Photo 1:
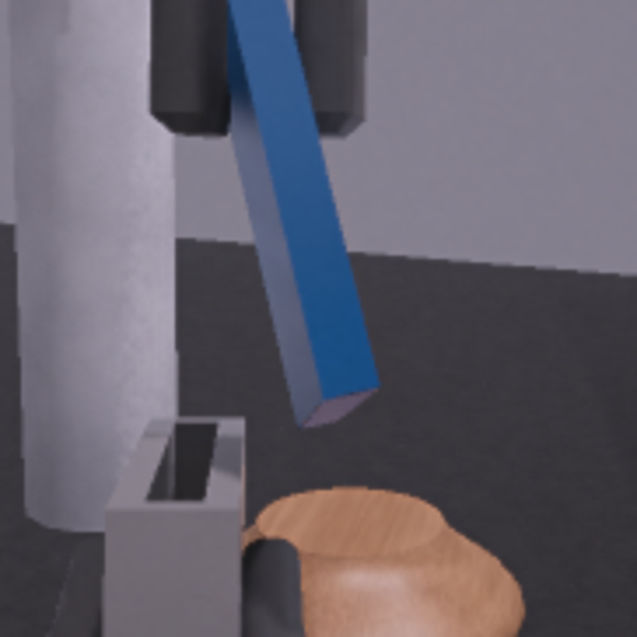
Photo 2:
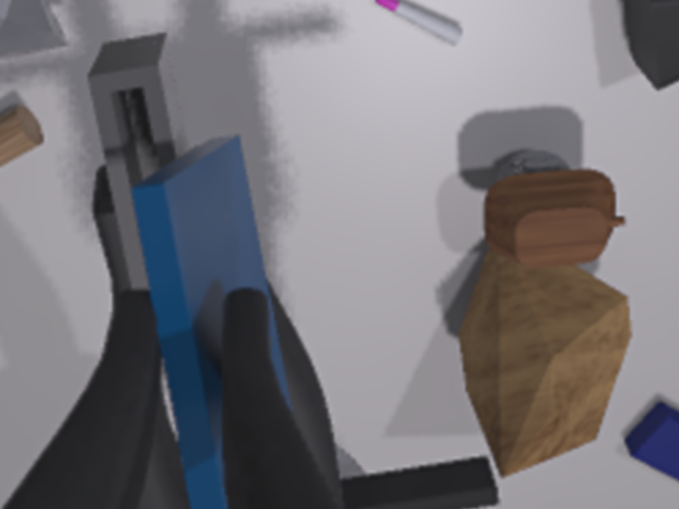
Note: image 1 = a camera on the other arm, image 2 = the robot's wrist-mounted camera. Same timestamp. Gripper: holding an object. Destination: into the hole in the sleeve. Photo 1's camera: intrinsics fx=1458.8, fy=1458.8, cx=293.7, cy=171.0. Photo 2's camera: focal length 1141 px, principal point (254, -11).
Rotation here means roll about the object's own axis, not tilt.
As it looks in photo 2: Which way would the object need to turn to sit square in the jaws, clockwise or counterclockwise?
clockwise
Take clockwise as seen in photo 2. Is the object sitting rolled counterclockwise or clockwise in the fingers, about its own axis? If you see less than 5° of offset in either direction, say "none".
counterclockwise
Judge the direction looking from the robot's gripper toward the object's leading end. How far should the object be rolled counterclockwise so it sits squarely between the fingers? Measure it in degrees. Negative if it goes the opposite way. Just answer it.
-10.9
